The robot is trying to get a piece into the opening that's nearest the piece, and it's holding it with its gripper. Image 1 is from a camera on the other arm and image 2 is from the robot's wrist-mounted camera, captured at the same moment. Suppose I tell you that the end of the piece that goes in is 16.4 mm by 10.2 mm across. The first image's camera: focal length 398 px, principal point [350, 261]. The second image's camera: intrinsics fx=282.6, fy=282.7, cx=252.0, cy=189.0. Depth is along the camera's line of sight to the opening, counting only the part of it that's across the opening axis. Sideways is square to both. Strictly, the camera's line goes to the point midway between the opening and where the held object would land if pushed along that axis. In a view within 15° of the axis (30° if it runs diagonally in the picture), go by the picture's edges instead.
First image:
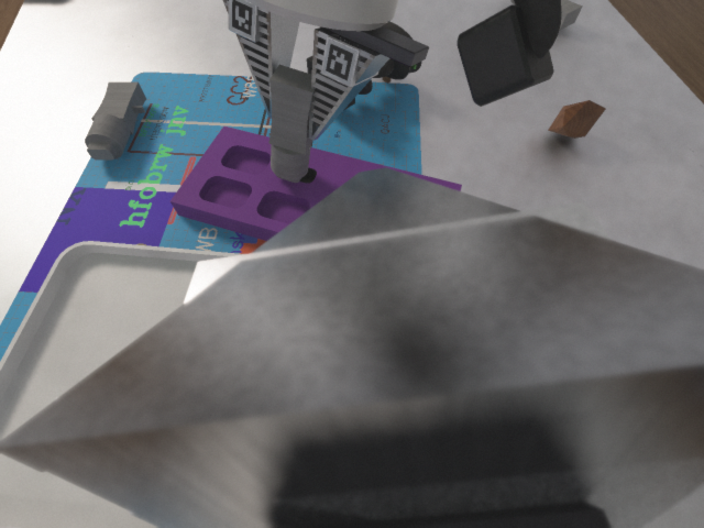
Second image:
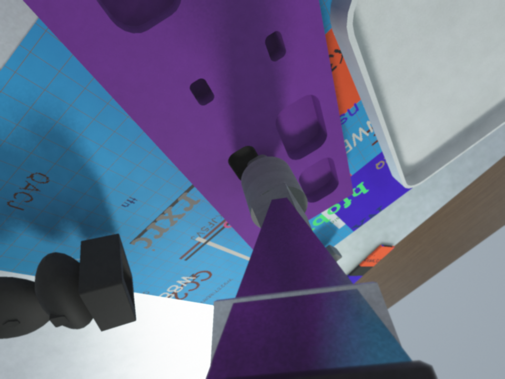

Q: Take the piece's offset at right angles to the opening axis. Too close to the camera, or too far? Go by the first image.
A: Too close.
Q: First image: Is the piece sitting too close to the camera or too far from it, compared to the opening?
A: Too close
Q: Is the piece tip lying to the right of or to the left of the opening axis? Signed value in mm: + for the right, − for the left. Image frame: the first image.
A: -8.2
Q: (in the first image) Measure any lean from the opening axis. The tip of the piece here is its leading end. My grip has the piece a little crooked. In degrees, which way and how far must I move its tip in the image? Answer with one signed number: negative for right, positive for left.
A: -10°
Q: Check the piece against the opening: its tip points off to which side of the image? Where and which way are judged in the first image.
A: Left
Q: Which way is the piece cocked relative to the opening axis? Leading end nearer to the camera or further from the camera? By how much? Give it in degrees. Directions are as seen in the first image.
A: 1° nearer
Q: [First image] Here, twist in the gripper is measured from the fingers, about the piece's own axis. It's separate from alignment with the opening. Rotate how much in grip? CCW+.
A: -18°
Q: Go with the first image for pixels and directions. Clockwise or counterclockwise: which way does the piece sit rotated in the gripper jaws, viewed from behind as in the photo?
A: Counterclockwise
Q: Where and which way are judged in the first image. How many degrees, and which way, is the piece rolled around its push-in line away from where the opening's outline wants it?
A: 4° counterclockwise.
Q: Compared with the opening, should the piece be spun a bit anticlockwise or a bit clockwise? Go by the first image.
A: clockwise
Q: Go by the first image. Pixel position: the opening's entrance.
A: [301, 173]
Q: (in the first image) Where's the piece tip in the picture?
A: [289, 175]
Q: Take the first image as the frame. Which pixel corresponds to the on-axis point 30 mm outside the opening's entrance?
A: [296, 138]
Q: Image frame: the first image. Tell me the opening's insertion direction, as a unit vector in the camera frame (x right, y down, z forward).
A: [-0.01, 0.51, 0.86]
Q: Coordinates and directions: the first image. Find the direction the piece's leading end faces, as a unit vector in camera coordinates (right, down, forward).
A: [-0.18, 0.55, 0.82]
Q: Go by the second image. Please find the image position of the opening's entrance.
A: [246, 164]
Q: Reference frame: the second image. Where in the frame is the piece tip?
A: [262, 169]
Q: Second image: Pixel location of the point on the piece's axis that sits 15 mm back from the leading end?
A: [271, 189]
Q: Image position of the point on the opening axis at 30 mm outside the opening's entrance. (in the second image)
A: [274, 211]
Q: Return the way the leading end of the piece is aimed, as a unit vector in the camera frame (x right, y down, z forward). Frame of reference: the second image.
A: [-0.21, -0.62, 0.75]
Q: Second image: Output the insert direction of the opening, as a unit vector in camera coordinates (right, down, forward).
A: [-0.36, -0.65, 0.66]
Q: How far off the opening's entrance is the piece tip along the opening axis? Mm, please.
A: 1.6 mm
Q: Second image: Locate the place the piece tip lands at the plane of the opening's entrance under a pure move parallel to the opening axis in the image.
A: [261, 167]
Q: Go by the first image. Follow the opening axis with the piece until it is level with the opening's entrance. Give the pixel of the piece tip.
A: [289, 177]
